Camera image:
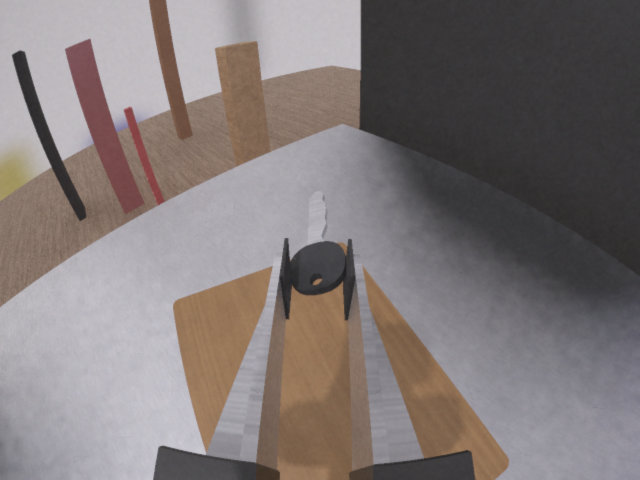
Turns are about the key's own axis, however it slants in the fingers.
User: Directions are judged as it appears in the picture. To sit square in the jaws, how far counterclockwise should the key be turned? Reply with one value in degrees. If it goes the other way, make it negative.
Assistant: -20

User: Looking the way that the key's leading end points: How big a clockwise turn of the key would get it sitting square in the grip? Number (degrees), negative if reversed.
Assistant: 20
